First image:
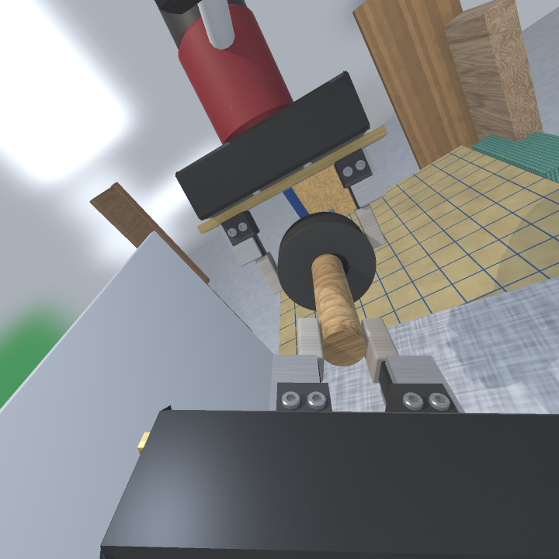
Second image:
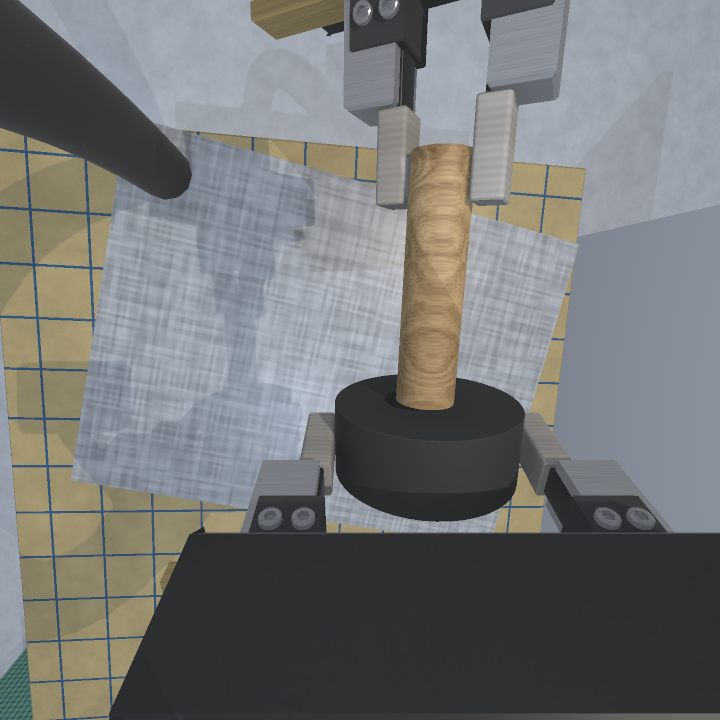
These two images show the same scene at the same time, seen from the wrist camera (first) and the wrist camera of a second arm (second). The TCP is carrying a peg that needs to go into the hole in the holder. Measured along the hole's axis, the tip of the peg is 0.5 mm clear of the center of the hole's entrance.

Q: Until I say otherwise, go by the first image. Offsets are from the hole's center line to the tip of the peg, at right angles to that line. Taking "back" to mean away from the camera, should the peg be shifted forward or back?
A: back
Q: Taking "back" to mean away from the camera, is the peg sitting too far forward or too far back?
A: too far forward
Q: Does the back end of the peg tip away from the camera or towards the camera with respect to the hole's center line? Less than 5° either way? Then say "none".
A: none
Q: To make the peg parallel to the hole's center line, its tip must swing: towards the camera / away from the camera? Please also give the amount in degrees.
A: away, 1.8°
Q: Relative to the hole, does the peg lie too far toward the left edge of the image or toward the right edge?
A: It lies too far toward the left edge.
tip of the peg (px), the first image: (327, 268)
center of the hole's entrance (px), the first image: (332, 268)
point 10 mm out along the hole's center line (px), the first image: (334, 274)
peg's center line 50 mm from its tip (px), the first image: (336, 312)
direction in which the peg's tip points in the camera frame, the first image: [0.04, -0.47, 0.88]
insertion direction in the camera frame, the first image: [0.03, -0.44, 0.90]
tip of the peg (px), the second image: (424, 400)
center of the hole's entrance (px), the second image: (414, 399)
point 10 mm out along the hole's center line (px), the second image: (415, 371)
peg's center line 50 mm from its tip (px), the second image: (436, 249)
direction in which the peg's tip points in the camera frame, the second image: [-0.04, 0.97, 0.23]
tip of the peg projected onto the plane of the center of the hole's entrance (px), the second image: (424, 401)
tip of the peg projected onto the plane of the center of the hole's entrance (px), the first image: (326, 267)
